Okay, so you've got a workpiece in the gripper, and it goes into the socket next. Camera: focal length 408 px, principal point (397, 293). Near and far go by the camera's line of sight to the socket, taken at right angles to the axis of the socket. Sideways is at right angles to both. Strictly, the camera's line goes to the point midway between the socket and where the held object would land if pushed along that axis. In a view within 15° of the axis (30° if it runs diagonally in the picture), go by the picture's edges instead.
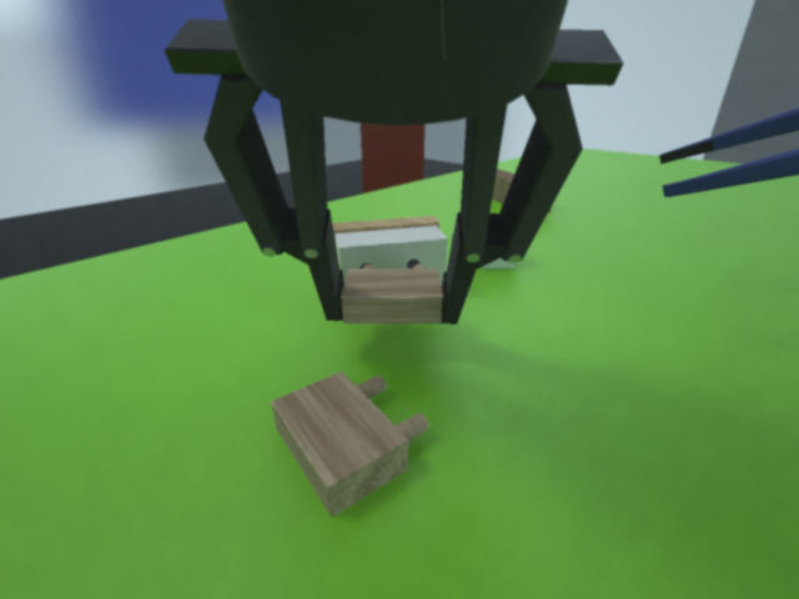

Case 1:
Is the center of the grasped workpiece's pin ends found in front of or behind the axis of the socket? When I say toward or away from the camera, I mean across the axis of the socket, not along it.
In front

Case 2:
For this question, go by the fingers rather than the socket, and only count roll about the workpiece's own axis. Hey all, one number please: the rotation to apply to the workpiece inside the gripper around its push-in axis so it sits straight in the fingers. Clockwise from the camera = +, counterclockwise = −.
2°

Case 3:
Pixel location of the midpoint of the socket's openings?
(390, 267)

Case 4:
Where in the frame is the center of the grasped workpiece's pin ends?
(394, 269)

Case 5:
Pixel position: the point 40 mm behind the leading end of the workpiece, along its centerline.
(392, 305)

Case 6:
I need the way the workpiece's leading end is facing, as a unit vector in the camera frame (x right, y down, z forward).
[0.01, -0.47, 0.88]

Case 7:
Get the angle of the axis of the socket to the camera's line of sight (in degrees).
26°

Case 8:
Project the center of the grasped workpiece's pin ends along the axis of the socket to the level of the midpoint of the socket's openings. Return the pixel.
(389, 262)

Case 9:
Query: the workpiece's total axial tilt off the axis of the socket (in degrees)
13°
